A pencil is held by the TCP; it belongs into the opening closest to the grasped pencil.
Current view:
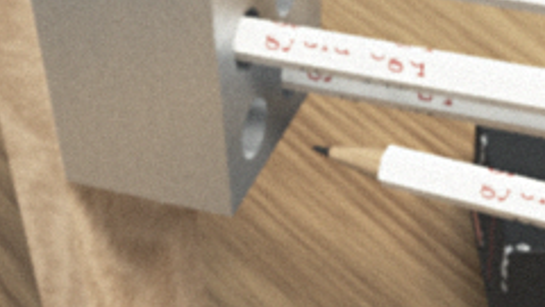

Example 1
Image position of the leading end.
(313, 147)
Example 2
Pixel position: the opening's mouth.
(254, 127)
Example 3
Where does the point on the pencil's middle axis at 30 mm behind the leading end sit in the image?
(480, 189)
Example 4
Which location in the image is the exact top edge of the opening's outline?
(260, 96)
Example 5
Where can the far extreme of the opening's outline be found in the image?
(264, 129)
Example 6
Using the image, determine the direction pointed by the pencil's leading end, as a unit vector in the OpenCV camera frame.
[-0.93, -0.22, 0.31]
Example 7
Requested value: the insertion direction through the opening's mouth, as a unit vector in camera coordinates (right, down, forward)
[-0.95, -0.19, 0.26]
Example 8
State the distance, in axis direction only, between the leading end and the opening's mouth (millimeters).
11.2 mm
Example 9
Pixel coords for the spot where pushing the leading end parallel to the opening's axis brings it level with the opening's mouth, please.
(252, 135)
